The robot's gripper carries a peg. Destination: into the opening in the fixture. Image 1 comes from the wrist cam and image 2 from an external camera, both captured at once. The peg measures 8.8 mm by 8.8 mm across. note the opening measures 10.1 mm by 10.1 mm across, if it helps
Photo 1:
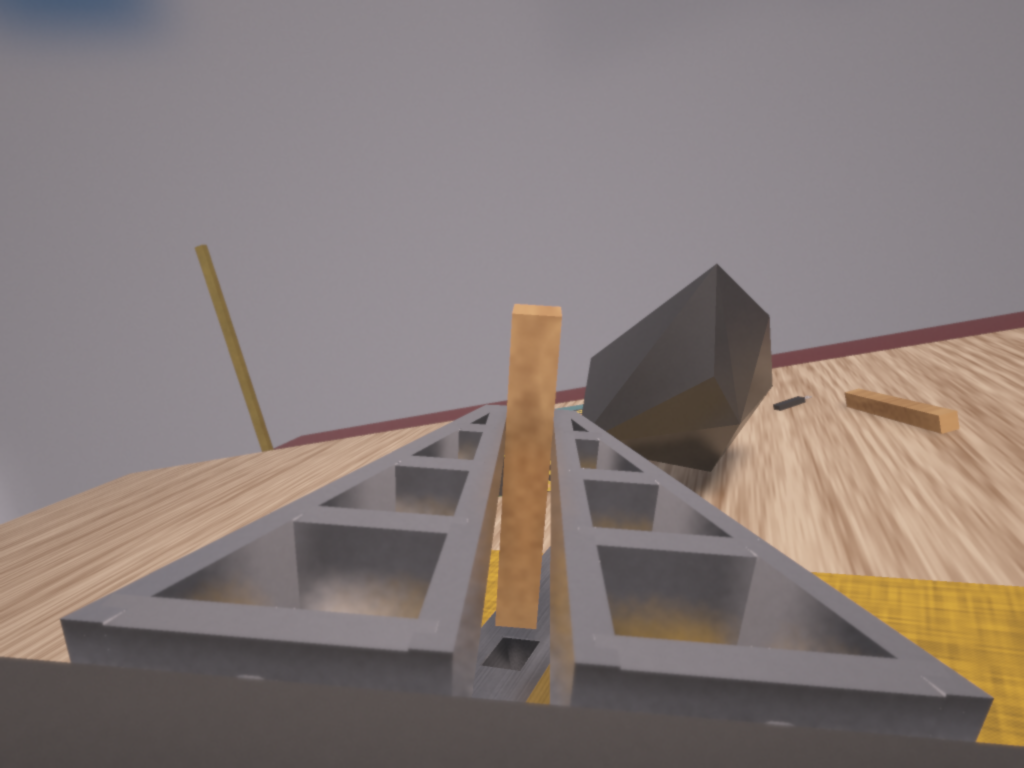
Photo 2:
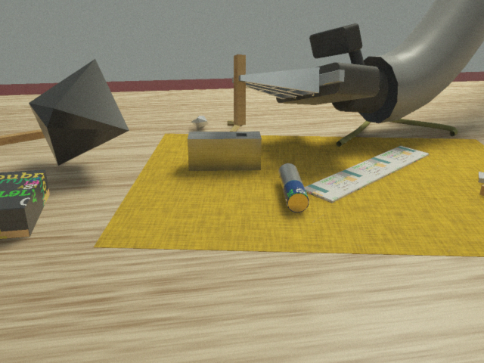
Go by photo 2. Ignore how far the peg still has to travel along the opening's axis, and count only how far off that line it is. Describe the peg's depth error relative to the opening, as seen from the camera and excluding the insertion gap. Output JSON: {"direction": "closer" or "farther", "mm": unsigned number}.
{"direction": "farther", "mm": 3.1}

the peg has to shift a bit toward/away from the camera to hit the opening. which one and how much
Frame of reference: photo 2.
toward, 3.1 mm

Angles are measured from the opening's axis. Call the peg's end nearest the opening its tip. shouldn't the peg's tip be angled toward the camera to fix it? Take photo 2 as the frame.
no

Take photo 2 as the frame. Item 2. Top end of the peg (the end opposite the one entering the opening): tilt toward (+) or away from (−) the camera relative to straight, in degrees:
-20°

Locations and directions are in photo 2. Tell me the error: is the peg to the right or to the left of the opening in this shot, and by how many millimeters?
To the left, 1.8 millimeters

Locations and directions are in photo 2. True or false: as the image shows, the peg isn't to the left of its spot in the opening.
False
